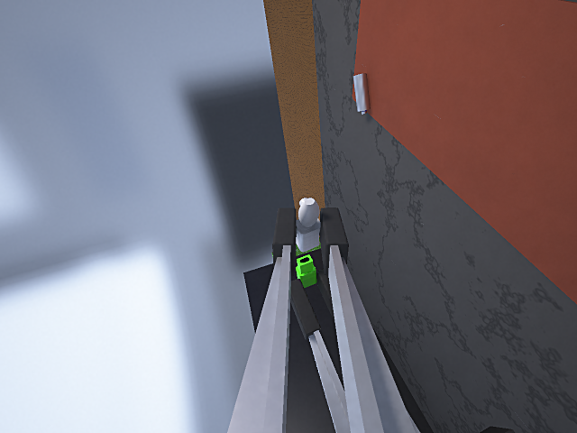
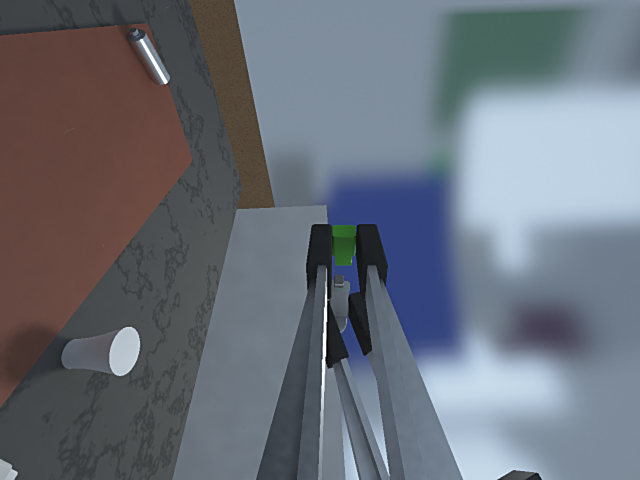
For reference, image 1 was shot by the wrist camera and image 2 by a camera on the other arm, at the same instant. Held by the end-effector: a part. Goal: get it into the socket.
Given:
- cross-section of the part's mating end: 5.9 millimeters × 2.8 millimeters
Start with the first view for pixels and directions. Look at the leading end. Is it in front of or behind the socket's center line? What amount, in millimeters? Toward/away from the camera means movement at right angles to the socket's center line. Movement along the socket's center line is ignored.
in front, 0.4 mm

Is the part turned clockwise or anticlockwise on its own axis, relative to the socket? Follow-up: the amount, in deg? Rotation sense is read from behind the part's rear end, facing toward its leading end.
Unclear from this view: somewhere between 21 degrees clockwise and 7 degrees anticlockwise. A closer look or another angle would help.

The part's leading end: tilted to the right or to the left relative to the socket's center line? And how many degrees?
left, 4 degrees

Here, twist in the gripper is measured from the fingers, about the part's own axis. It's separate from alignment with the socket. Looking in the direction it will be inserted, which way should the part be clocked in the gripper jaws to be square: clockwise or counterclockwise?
Clockwise

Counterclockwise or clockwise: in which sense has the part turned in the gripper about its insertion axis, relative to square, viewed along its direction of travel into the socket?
Counterclockwise

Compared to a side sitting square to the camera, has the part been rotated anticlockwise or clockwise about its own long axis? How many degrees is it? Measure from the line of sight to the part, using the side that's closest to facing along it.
Unclear from this view: probably between 25 degrees anticlockwise and 58 degrees anticlockwise. I'd look again from closer, or from another side.

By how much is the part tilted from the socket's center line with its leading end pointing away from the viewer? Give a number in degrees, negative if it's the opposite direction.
13

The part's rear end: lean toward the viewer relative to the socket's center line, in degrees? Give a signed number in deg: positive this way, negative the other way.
13

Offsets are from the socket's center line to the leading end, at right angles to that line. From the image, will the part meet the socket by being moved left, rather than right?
Yes

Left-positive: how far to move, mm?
2.4 mm
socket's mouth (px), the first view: (304, 260)
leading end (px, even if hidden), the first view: (307, 248)
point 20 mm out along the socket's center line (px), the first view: (302, 239)
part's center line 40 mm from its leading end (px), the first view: (309, 210)
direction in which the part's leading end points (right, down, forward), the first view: [0.01, 0.59, 0.80]
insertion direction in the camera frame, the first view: [0.10, 0.75, 0.66]
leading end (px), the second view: (339, 275)
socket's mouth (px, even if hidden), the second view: (343, 261)
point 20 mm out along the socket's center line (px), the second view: (342, 282)
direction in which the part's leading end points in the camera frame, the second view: [-0.01, -0.86, -0.52]
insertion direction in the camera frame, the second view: [-0.01, -0.71, -0.70]
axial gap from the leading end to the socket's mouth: 11.7 mm
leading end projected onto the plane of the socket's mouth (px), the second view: (339, 262)
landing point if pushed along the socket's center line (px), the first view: (308, 260)

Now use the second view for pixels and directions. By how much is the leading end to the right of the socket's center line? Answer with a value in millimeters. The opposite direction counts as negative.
-2.2

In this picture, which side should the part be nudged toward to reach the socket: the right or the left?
It should be nudged toward the right.
